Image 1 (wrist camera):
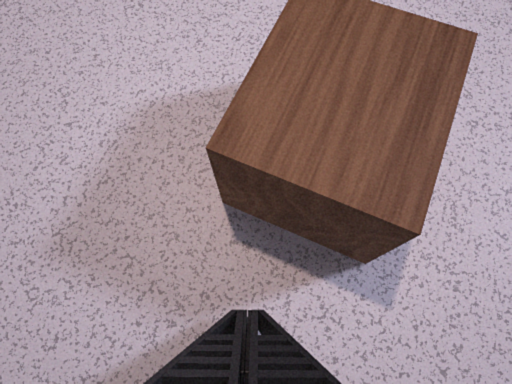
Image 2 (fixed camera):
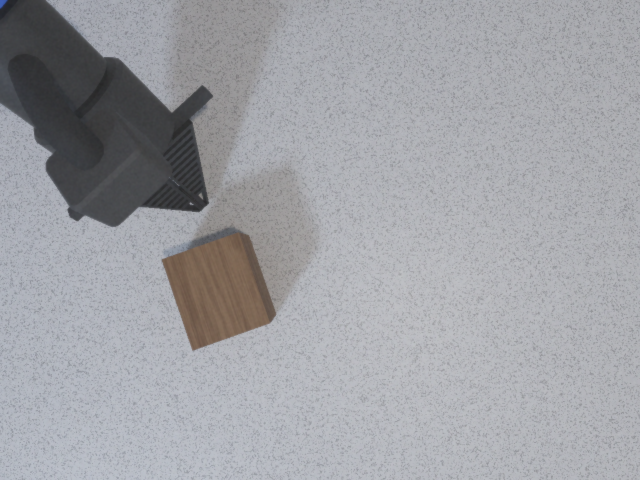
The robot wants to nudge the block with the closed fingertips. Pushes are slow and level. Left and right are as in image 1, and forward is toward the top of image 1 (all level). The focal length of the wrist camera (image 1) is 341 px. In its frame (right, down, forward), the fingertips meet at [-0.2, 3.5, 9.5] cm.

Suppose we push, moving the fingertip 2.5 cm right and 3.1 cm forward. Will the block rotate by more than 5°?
Yes.
